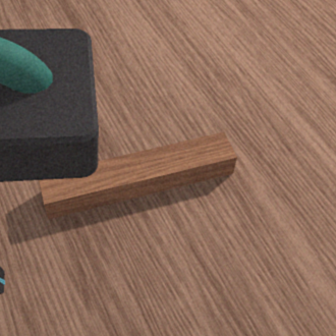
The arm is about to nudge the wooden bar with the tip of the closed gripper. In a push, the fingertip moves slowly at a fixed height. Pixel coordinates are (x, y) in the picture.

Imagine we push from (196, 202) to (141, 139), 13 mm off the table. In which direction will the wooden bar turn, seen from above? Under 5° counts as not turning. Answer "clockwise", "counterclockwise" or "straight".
counterclockwise
